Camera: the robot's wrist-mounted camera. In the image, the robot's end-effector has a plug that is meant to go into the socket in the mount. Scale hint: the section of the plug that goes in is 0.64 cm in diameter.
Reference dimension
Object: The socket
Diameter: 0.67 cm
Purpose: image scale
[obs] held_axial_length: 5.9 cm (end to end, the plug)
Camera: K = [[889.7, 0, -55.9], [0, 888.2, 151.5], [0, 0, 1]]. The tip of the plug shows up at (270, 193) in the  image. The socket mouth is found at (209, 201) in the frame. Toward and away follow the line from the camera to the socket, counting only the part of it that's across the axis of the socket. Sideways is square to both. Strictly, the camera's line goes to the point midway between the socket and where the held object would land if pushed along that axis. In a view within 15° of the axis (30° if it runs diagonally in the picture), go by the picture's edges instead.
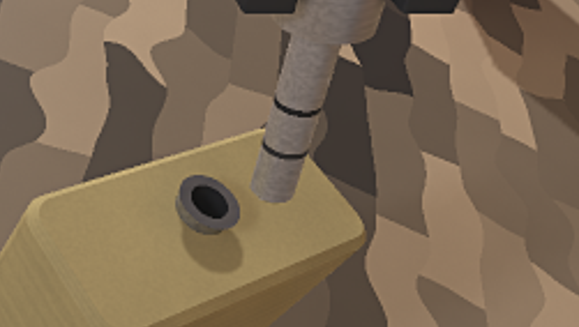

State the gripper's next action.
Tilt the plug's upper end 20° right, pivoting on its tip. Move the plug 6.1 mm left and 3.1 mm to the far side. Then slide it straight in.

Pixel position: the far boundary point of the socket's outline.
(218, 191)

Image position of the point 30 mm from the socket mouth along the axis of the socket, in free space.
(314, 80)

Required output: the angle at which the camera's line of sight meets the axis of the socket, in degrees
48°

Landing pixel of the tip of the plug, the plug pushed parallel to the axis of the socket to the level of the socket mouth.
(230, 236)

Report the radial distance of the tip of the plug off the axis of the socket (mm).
6.8 mm
